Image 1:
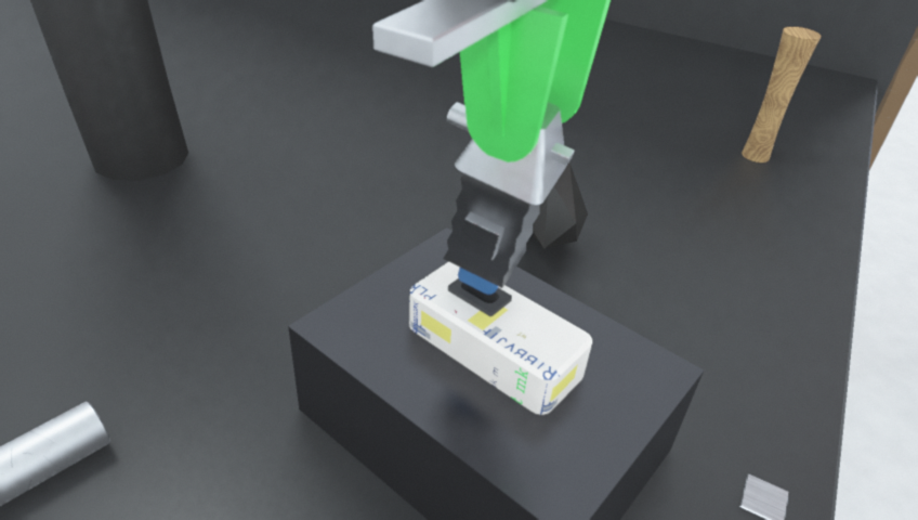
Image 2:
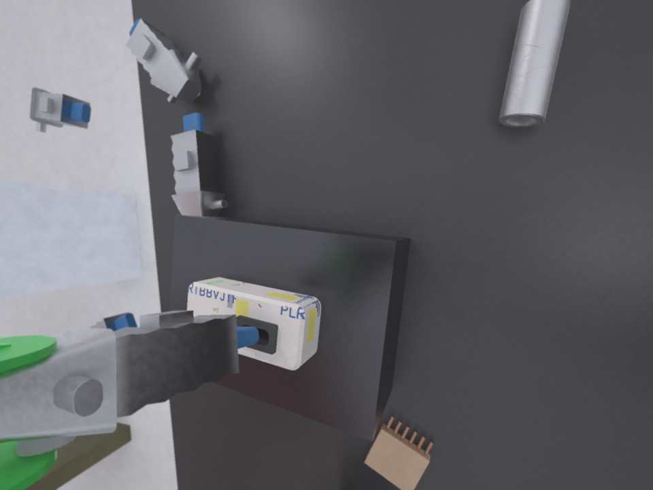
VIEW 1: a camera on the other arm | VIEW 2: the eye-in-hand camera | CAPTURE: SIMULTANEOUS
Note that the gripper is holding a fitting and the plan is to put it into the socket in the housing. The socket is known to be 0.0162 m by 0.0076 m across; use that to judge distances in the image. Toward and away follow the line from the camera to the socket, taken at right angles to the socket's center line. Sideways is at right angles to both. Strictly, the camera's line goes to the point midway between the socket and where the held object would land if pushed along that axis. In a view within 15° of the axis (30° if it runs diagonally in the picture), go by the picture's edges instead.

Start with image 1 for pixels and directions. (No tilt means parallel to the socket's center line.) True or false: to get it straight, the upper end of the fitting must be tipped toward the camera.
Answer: False
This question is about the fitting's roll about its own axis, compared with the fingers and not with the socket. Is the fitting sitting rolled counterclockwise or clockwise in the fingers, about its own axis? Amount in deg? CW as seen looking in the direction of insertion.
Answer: 8° counterclockwise
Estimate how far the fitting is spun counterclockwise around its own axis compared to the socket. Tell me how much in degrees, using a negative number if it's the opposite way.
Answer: 15
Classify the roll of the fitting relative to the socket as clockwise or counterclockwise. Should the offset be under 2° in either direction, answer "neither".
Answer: Counterclockwise
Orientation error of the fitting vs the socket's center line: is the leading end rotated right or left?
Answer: Left
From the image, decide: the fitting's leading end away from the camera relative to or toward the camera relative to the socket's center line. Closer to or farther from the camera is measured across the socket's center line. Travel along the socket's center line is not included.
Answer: Toward
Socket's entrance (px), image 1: (479, 291)
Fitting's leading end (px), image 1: (477, 281)
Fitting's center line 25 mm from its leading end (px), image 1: (490, 236)
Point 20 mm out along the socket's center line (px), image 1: (484, 250)
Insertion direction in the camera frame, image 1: [-0.06, 0.79, 0.61]
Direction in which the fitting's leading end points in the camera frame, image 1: [-0.16, 0.66, 0.73]
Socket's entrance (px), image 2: (254, 335)
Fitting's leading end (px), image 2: (246, 334)
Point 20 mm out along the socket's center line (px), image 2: (225, 350)
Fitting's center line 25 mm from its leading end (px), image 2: (196, 347)
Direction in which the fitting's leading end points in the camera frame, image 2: [0.54, 0.04, 0.84]
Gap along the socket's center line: 6.1 mm
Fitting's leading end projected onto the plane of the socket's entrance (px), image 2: (254, 330)
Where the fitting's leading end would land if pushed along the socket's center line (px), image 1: (476, 293)
